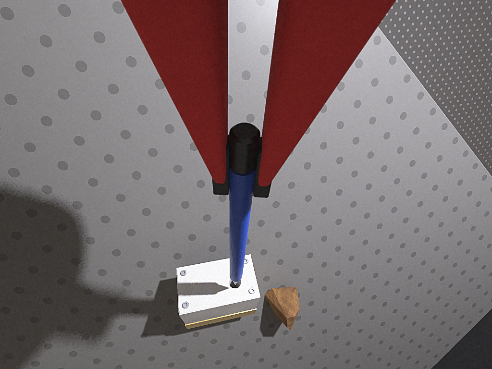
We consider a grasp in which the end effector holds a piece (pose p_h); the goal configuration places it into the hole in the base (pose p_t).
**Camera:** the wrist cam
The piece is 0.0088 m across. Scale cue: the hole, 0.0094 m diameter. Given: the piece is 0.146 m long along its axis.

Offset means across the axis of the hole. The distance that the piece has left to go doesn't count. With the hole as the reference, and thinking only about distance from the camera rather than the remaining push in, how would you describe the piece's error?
Closer to the camera than the target
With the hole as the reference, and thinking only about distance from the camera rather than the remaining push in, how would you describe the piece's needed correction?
Further from the camera
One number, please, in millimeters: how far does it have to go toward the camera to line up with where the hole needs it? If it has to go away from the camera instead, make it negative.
-4.1 mm
